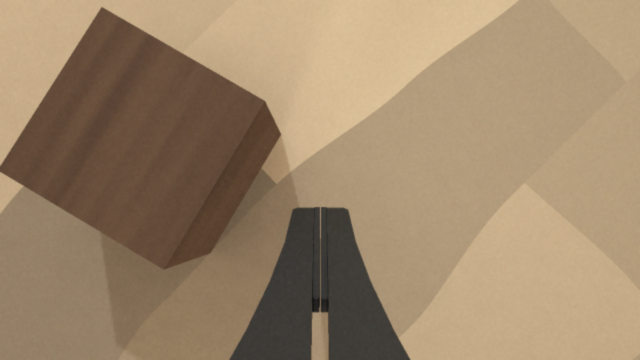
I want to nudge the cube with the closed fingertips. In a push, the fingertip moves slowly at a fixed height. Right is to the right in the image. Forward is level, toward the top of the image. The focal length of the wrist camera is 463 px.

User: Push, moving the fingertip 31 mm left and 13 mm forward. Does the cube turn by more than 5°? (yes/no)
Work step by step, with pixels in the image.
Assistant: The push goes from [320, 213] to [215, 169].
In the image, it goes mostly left.
The center of mass is at [164, 149]. Projected to the push's height, it's at [160, 147].
The push's line passes through the center of mass.
Pushing left, through the center of mass, slides it with almost no turn.
Answer: no
